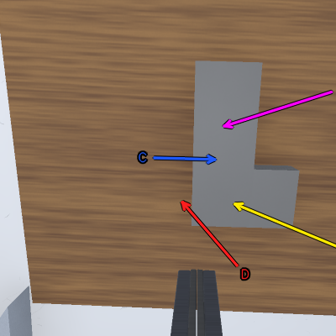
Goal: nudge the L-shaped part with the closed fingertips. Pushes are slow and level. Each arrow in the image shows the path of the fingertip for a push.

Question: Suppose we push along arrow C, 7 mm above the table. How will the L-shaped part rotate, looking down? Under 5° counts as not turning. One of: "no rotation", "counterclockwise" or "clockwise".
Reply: no rotation

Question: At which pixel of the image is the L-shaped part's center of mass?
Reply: (233, 159)

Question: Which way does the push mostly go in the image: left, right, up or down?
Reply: right
